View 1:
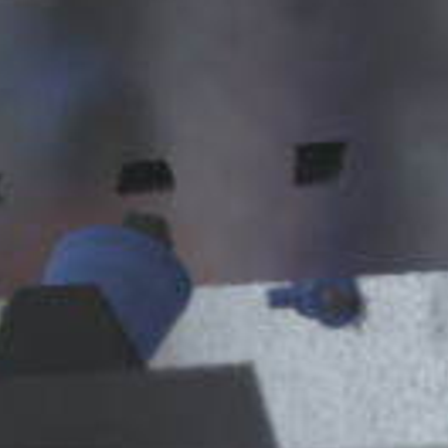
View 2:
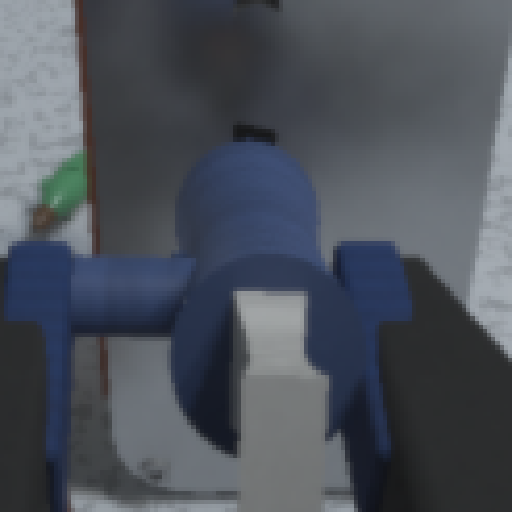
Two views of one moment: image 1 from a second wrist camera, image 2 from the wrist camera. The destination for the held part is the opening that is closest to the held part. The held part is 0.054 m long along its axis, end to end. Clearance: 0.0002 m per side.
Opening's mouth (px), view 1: (145, 178)
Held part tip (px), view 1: (147, 227)
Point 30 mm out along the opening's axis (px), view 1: (163, 338)
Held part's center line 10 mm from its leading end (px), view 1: (119, 279)
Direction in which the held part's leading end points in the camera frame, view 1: [0.40, -0.62, 0.68]
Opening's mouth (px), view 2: (253, 150)
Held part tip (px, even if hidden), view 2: (242, 192)
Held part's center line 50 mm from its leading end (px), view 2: (276, 419)
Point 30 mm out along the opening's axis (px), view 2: (282, 345)
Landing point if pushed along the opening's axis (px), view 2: (236, 148)
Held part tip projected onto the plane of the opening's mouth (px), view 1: (143, 191)
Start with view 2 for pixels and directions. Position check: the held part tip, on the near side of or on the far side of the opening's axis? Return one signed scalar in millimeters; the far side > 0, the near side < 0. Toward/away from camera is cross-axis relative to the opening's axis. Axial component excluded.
-0.6
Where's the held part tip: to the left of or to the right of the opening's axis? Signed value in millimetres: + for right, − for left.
-1.9
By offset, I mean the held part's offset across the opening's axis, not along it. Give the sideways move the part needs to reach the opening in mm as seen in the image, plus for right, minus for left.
+1.9 mm
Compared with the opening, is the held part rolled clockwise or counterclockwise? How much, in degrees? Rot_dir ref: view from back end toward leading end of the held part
Clockwise, 2.3°
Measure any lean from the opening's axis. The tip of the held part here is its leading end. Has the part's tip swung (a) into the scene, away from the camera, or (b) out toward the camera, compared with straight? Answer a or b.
a
